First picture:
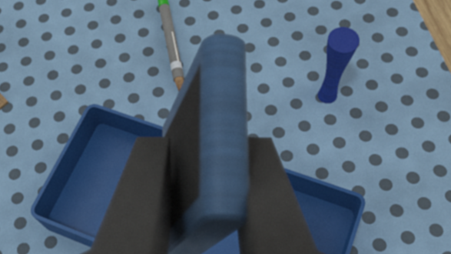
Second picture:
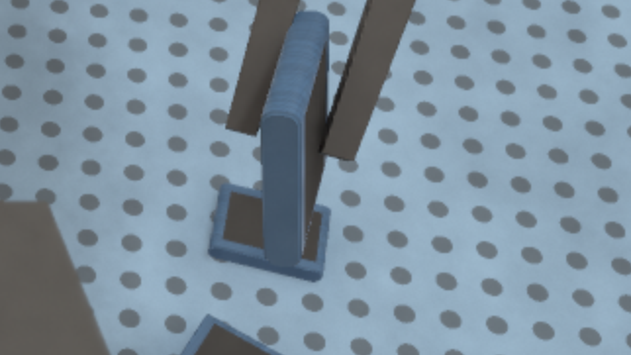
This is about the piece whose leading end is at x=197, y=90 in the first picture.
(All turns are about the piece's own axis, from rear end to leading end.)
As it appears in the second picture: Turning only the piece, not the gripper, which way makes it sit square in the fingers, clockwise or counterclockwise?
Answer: Clockwise
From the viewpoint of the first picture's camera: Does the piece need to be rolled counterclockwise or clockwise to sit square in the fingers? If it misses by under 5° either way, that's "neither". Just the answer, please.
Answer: Counterclockwise
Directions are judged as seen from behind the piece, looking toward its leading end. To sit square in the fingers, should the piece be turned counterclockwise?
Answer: Yes
